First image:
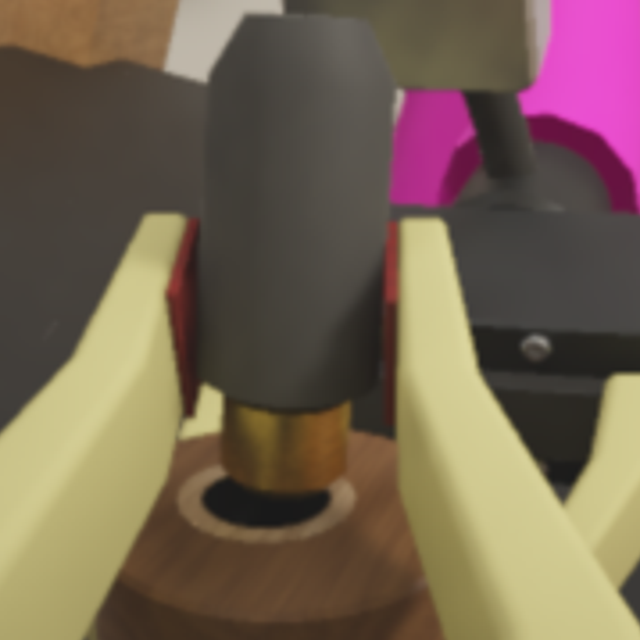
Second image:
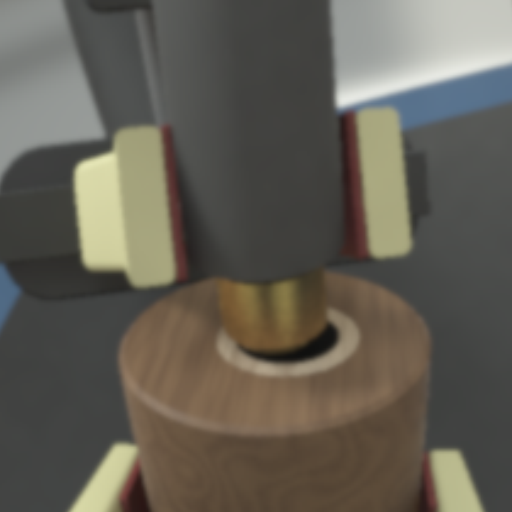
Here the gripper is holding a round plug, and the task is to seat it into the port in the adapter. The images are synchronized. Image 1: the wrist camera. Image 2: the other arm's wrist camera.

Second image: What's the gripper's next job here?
Swing the round plug's tail end 3° right and 2° away from the camera, pivoting on its tip. Shift the round plug 1.5 mm right and 1.8 mm away from the camera. Then guide it straight in.
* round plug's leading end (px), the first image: (282, 479)
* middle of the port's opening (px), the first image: (266, 497)
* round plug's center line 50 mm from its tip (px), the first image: (303, 62)
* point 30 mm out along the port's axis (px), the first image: (257, 259)
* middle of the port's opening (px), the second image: (287, 336)
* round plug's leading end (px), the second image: (277, 332)
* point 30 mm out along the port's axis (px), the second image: (279, 133)
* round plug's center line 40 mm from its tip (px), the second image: (246, 47)
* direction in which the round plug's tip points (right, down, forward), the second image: [0.05, 0.89, 0.45]
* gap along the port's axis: 1.8 mm
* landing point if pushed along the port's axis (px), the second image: (277, 343)
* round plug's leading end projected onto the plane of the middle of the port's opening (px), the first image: (282, 492)
